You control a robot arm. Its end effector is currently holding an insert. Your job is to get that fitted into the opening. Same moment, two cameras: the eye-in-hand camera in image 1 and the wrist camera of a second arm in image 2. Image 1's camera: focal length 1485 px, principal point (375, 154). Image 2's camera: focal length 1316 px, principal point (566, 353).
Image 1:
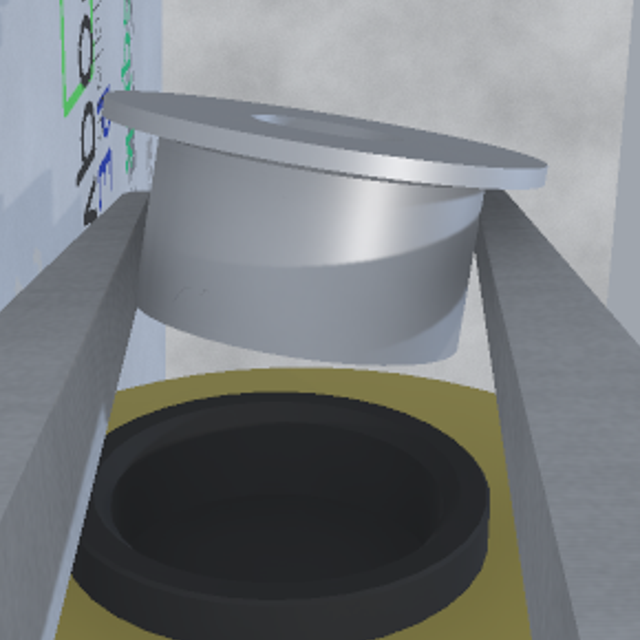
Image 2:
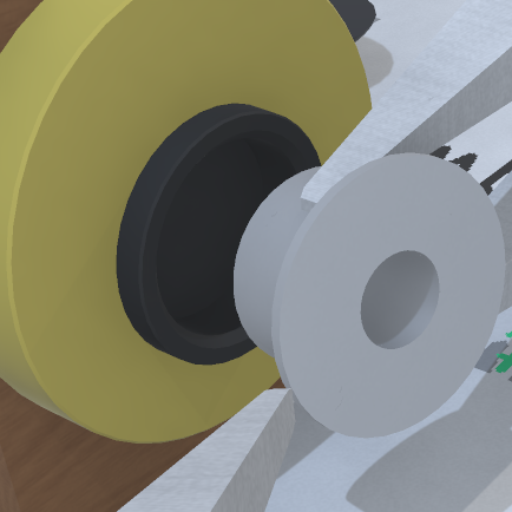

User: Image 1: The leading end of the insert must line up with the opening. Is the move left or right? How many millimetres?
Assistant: Left, 1.7 mm
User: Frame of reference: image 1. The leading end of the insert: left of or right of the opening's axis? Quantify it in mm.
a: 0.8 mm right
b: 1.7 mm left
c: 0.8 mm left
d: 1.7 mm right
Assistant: d
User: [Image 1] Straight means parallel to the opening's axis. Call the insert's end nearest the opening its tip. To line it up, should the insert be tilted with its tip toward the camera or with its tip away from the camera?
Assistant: Tilt it 10.7° with its tip away from the camera.
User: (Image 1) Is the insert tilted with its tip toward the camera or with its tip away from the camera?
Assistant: It's tilted 10.7° with its tip toward the camera.
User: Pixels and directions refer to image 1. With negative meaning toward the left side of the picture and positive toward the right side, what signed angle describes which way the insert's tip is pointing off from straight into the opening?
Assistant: -8.0°
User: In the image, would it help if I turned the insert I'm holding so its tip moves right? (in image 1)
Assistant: Yes
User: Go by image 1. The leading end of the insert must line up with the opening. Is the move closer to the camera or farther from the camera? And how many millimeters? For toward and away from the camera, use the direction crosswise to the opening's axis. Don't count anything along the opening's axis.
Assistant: Closer, 0.6 mm
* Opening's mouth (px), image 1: (278, 481)
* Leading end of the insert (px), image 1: (296, 320)
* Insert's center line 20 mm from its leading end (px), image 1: (327, 132)
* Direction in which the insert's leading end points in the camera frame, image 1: [-0.16, 0.98, 0.09]
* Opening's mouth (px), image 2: (241, 241)
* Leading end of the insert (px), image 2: (320, 266)
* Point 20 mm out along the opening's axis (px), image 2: (331, 275)
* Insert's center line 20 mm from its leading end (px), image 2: (398, 299)
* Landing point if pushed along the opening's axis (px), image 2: (237, 234)
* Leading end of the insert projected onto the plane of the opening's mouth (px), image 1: (293, 479)
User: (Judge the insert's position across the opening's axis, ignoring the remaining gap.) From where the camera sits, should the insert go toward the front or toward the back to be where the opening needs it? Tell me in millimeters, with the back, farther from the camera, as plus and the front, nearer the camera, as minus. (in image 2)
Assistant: +1.6 mm
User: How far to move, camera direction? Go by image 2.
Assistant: 1.6 mm away from the camera.
